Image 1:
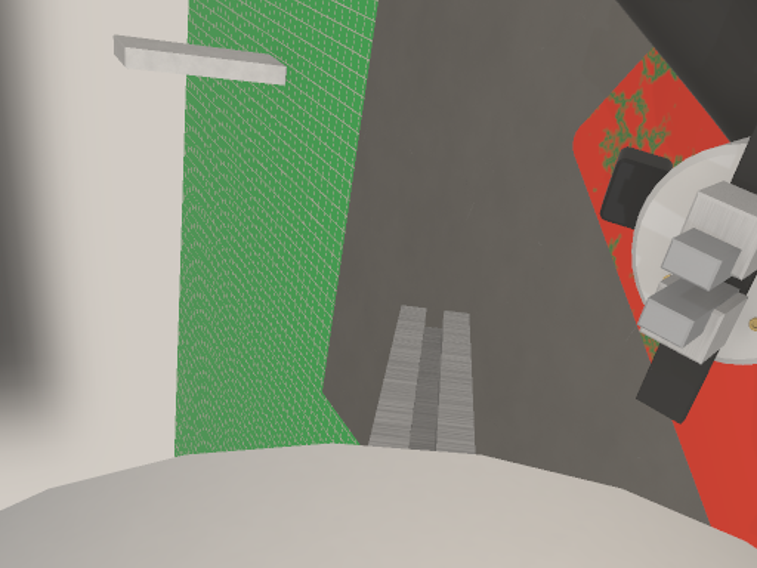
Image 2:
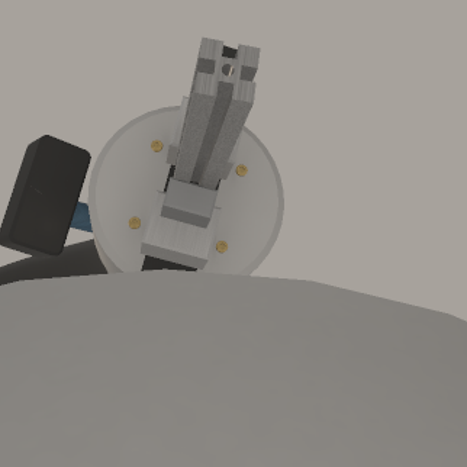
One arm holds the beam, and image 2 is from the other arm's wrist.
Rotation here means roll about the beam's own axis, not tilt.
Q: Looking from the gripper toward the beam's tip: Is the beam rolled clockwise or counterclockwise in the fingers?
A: Clockwise
